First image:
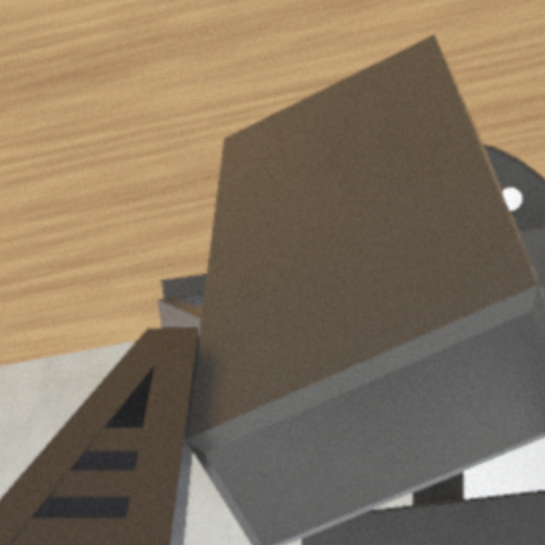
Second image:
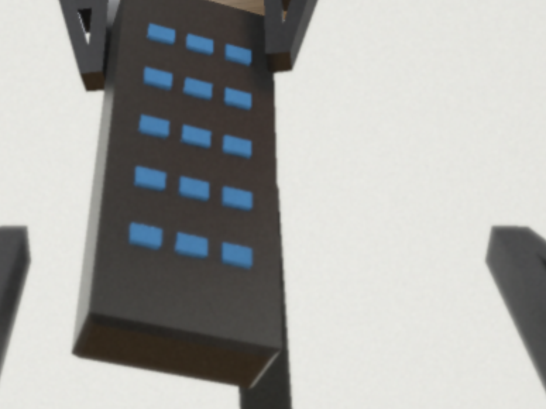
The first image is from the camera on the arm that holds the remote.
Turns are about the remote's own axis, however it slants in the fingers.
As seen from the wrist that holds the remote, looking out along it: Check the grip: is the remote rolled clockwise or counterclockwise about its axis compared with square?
Counterclockwise

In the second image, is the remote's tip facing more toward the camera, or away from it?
Toward

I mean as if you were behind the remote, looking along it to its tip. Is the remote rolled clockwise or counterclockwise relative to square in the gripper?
Counterclockwise

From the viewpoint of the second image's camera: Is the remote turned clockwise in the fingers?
Yes

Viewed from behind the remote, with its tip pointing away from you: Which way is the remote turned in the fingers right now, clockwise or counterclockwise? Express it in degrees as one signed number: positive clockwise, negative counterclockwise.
-27
